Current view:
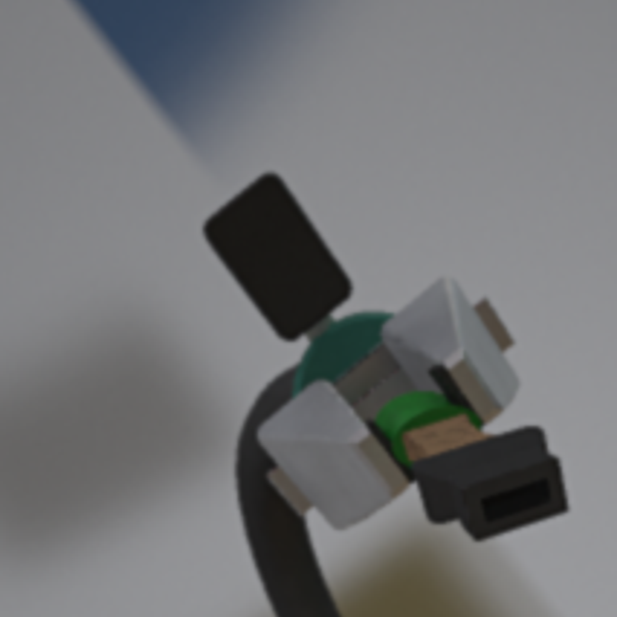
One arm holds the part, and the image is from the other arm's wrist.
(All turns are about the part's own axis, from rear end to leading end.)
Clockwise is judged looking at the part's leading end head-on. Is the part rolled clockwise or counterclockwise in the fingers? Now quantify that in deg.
Clockwise, 21°

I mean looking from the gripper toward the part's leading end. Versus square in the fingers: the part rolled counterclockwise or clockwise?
Counterclockwise
